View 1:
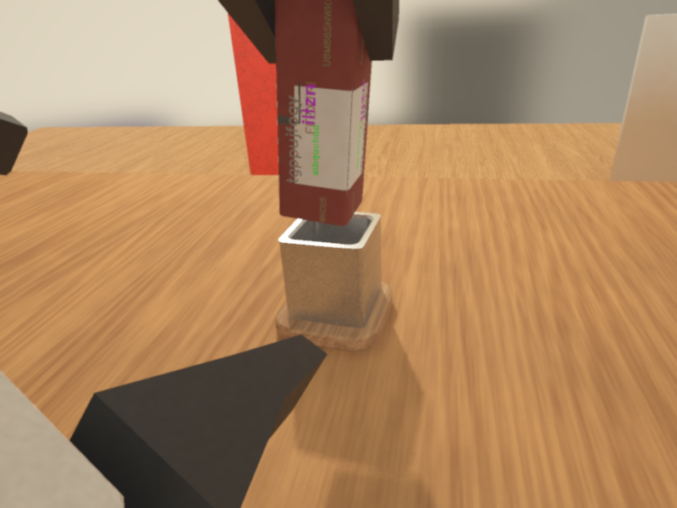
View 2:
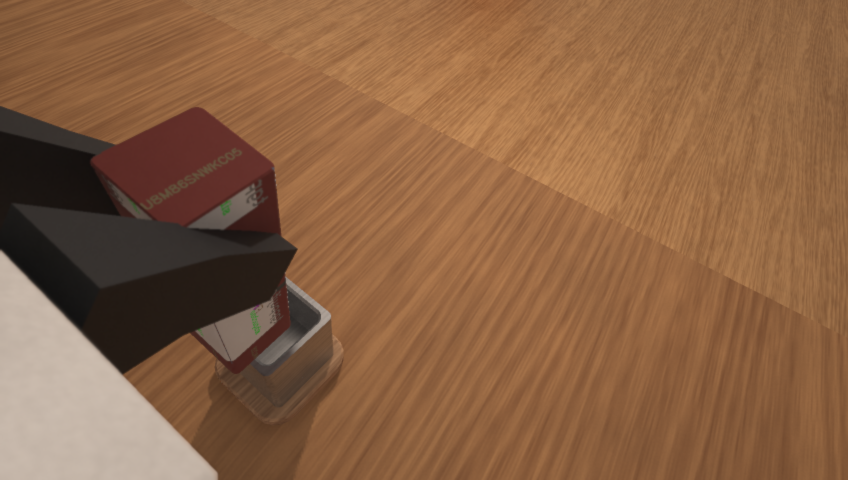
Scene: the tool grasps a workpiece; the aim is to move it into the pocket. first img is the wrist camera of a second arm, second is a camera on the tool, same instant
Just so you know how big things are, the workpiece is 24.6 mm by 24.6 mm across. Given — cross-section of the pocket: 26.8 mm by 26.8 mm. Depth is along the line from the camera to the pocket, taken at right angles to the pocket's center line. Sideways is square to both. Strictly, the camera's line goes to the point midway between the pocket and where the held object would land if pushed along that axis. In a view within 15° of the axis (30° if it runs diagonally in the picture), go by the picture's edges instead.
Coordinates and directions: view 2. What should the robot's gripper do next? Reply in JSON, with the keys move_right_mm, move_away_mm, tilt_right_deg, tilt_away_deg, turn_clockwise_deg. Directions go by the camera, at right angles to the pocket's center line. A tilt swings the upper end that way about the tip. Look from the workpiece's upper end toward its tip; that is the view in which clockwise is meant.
{"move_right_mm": 10.5, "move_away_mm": 5.8, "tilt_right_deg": -2, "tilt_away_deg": 5, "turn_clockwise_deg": 1}
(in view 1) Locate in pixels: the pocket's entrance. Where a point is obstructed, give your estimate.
(332, 226)
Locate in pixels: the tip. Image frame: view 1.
(322, 208)
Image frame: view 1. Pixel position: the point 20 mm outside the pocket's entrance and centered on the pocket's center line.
(328, 178)
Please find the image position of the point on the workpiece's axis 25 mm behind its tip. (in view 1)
(324, 139)
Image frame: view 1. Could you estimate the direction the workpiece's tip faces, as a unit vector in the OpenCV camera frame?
[-0.04, 0.87, 0.49]
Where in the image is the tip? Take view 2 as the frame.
(240, 326)
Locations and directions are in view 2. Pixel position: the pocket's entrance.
(271, 319)
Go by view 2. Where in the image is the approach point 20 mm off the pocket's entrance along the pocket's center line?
(263, 292)
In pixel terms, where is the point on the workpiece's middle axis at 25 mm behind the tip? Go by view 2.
(229, 294)
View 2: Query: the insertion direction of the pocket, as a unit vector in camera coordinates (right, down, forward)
[-0.13, 0.61, 0.78]
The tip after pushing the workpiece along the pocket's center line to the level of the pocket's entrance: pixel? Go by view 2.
(247, 342)
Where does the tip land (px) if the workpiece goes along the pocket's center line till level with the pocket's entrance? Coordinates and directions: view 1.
(324, 240)
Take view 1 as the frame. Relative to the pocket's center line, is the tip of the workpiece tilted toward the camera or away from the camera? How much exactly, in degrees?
away, 2 degrees
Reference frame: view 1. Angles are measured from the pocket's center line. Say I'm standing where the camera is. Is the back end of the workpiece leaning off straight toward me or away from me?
Toward
